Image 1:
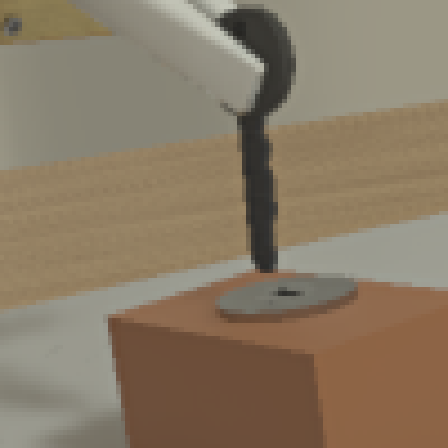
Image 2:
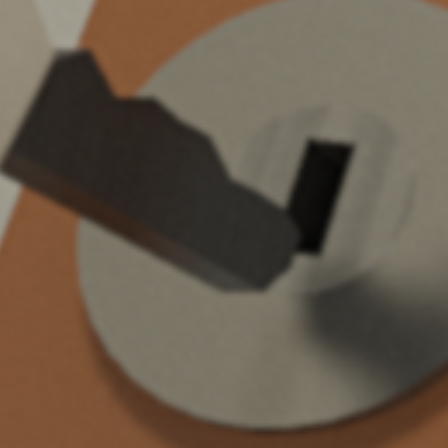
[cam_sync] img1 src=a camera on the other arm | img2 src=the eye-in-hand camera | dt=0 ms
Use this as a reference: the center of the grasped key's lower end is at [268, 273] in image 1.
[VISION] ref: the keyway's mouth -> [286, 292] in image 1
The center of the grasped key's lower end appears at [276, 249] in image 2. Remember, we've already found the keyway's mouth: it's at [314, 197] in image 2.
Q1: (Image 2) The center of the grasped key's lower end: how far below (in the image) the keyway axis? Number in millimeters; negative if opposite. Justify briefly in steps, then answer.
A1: Tip at [276, 249], keyway at [314, 197]
Gap along the axis ≈ 4.1 mm
Pushed straight in, it lands at [299, 265]
Its miss has a component of 70.3 px toward the bottom of the picture
Scale that way ≈ 14.99 px/mm
Offset = 70.3 / 14.99 = 4.7 mm
Answer: 4.7
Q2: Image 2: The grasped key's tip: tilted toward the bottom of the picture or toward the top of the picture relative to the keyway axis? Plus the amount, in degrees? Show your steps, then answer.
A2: Tip at [276, 249]
20 mm back along its center line: [115, 151]
If it were straight, that would be at [140, 154]
The difference has a component of 2.7 px toward the top of the picture
At about 18.05 px/mm, that's 2.7 / 18.05 = 0.1 mm
Its back end leans asin(0.1 / 20) = 0° that way
Answer: 0°
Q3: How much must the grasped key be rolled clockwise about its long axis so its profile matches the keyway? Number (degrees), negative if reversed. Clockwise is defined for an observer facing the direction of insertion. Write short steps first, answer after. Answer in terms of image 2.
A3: Across its tip, its midline runs from [272, 266] to [279, 233]
Matched to the keyway, that would run from [270, 266] to [281, 233]
So it's rolled about 7° counterclockwise
Answer: 7
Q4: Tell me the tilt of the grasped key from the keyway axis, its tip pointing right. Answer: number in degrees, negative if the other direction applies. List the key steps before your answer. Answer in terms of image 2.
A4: Tip at [276, 249]
20 mm back along its center line: [115, 151]
If it were straight, that would be at [140, 154]
The difference has a component of 26.0 px left
At about 18.63 px/mm, that's 26.0 / 18.63 = 1.4 mm
Its back end leans asin(1.4 / 20) = 4° that way, so its tip points right
Answer: 4
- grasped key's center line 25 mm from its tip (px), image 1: [257, 155]
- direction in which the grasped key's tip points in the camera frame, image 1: [0.09, 0.97, 0.22]
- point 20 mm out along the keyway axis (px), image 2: [192, 98]
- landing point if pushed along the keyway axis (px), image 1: [270, 291]
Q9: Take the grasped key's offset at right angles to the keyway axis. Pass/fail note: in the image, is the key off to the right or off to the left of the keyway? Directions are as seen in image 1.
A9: Off to the left
